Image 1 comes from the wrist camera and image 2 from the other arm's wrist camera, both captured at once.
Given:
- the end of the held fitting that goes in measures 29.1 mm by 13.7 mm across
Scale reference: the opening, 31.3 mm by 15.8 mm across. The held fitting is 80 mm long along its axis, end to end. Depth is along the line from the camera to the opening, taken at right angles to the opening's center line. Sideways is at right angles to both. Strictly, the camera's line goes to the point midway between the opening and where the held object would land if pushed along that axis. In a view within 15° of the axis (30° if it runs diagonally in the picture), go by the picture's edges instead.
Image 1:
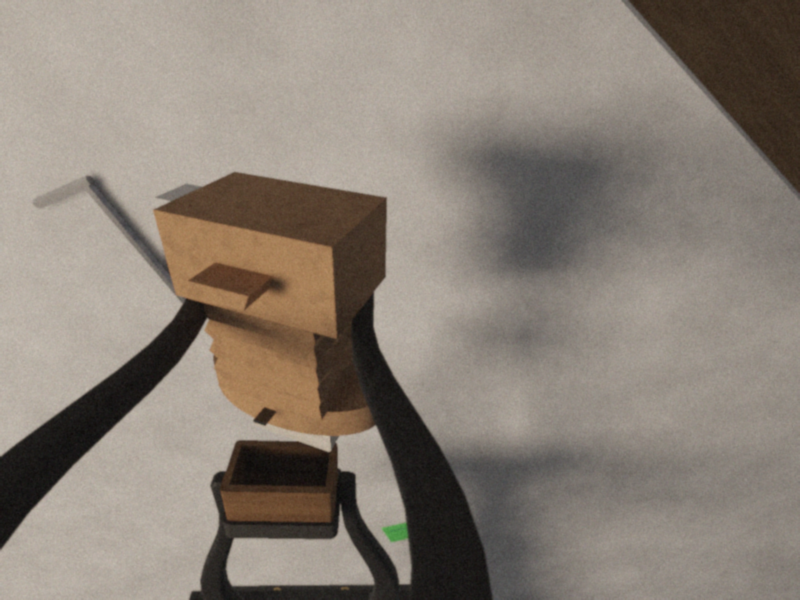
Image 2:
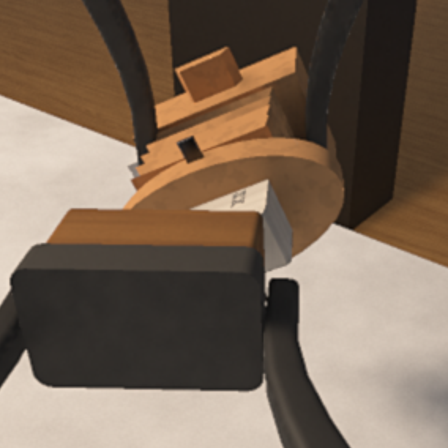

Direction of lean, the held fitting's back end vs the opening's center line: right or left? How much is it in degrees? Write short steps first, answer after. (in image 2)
Leading end at [214, 261]
50 mm back along its center line: [234, 165]
If it were straight, that would be at [240, 167]
The difference has a component of 6.2 px left
At about 3.81 px/mm, that's 6.2 / 3.81 = 1.6 mm
Its back end leans asin(1.6 / 50) = 2° that way, so its leading end points right
Answer: 2° left

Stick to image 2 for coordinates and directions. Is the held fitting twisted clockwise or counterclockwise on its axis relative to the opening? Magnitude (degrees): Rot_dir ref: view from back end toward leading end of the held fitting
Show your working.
Across its leading end, its midline runs from [155, 283] to [275, 239]
Matched to the opening, that would run from [147, 261] to [280, 261]
So it's rolled about 22° clockwise
Answer: 22° clockwise

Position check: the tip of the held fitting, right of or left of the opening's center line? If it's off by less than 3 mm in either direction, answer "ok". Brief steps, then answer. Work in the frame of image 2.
Leading end at [214, 261], opening at [169, 259]
Gap along the axis ≈ 12.0 mm
Pushed straight in, it lands at [205, 292]
Its miss has a component of 44.9 px right
Scale that way ≈ 5.27 px/mm
Offset = 44.9 / 5.27 = 8.5 mm
Answer: right

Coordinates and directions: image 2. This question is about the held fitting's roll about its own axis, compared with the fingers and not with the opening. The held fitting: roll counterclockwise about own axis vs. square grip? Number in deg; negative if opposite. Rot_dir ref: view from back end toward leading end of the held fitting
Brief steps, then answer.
Across its leading end, its midline runs from [155, 283] to [275, 239]
Square in the fingers, that would run from [147, 261] to [280, 261]
So it's rolled about 22° clockwise
Answer: -22

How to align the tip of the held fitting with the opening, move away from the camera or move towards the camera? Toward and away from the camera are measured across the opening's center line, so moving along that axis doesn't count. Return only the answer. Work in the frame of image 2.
towards

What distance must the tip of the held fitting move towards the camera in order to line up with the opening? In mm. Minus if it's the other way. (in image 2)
4.8
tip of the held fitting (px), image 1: [302, 424]
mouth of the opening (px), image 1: [282, 465]
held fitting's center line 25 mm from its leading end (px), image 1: [295, 369]
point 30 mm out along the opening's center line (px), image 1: [274, 401]
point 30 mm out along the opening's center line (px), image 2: [195, 192]
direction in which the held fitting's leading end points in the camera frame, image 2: [0.00, 0.55, -0.84]
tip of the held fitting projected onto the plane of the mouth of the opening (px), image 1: [303, 448]

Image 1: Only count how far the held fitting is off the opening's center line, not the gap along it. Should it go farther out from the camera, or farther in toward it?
Farther in toward the camera, 5.8 mm.

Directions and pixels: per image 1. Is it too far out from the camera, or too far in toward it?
Too far out from the camera, 5.8 mm.

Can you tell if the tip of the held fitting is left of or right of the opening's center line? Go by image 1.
right
